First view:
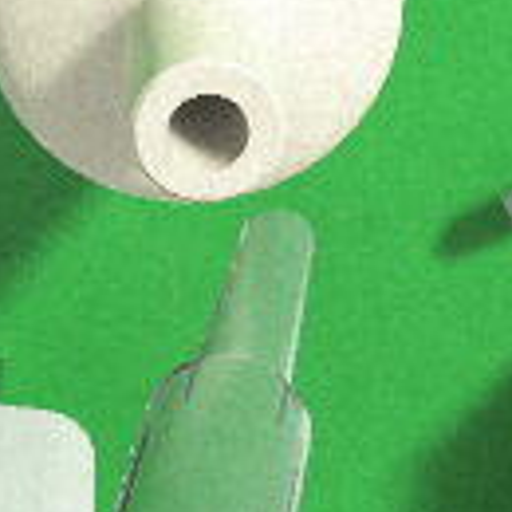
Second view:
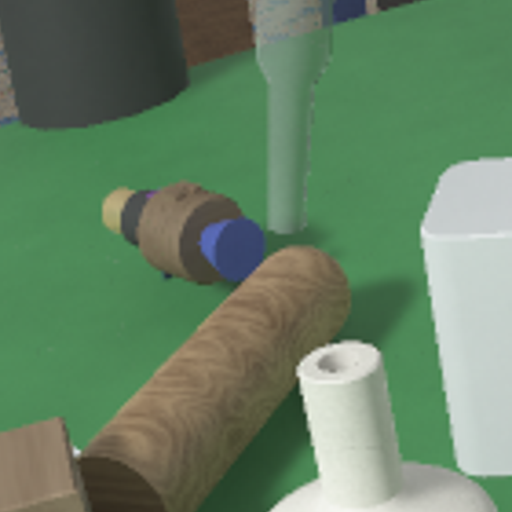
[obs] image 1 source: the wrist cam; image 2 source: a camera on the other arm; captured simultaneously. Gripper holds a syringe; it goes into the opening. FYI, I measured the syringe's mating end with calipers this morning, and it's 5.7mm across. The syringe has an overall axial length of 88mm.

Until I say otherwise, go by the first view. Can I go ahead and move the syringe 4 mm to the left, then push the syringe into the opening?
Not yet. Swing the syringe's tail end 12° to the right, pivoting on its tip. Then make that move, and guide it straight in.
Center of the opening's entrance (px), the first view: x=207, y=133
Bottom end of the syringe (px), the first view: x=277, y=240
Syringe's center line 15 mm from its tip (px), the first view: x=245, y=362
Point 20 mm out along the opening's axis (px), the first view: x=222, y=250
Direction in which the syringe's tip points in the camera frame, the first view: [0.20, -0.46, 0.87]
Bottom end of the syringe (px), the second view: x=286, y=227
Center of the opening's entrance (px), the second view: x=339, y=361
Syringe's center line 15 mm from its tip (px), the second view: x=290, y=112
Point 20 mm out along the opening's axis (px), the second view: x=313, y=221
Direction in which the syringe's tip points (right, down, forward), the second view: [-0.10, 0.92, 0.38]
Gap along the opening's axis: 20 mm
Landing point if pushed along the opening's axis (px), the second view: x=313, y=366
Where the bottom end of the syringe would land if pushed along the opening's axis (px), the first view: x=256, y=124
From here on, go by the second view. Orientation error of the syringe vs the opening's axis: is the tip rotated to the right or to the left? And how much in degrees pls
12° left
